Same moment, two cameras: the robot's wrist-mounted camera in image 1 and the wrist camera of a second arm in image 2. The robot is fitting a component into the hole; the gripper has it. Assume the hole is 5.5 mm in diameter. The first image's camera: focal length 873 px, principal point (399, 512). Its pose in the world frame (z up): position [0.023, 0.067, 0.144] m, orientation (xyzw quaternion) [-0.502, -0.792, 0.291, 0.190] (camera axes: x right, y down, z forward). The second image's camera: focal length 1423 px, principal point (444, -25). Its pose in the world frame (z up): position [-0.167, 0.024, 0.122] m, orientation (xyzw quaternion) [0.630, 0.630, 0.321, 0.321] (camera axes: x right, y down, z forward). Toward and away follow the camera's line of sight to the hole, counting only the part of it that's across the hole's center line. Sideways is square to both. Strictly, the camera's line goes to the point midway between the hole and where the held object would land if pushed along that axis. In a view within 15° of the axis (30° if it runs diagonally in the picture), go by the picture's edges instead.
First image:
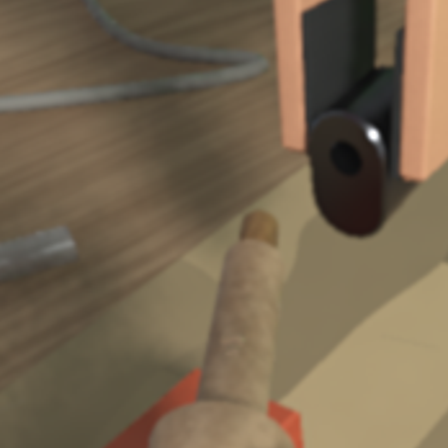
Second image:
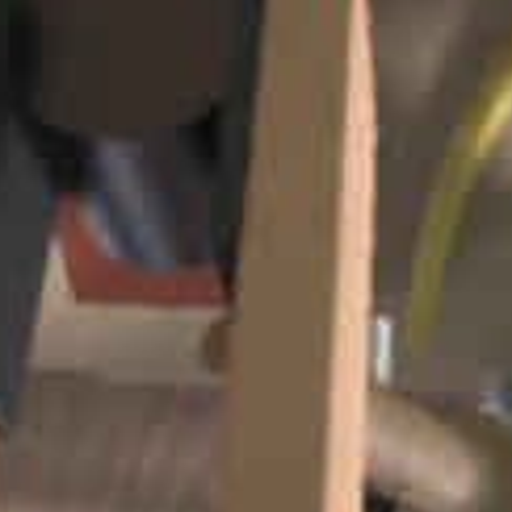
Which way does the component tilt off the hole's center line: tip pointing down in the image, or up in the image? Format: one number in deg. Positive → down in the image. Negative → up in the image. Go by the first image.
-18
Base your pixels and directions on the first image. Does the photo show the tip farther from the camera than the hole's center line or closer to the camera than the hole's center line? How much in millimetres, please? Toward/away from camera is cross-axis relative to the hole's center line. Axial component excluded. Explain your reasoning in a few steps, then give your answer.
The first image: tip at (260, 226), hole at (346, 158)
The second image: tip at (226, 342), hole at (184, 174)
Let g be the gap along the axis, d the offset away from the first image's camera, and s the offset downward in the first image
s ≈ -1.6 mm
In the first image it looks 14.0 mm out along the axis: 0.63 g + 0.77 d + 0.01 s = 14.0
In the second image it looks 13.2 mm out along the axis: 0.48 g - 0.82 d - 0.31 s = 13.2
Solving: g = 24.0 mm, d = -1.4 mm
Answer: 1.4 mm closer
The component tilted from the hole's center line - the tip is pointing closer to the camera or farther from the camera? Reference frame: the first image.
farther
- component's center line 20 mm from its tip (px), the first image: (245, 320)
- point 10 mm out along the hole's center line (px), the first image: (313, 190)
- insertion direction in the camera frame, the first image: [0.43, -0.69, 0.58]
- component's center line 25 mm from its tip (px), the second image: (380, 435)
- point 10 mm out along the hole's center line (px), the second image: (205, 240)
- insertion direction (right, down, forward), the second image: [0.00, -0.57, -0.82]
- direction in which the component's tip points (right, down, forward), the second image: [-0.44, -0.52, -0.73]
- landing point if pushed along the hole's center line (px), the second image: (177, 204)
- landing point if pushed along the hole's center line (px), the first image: (344, 144)
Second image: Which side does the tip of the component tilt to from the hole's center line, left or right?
left
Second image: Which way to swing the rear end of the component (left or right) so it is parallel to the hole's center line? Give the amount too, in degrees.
24 deg left
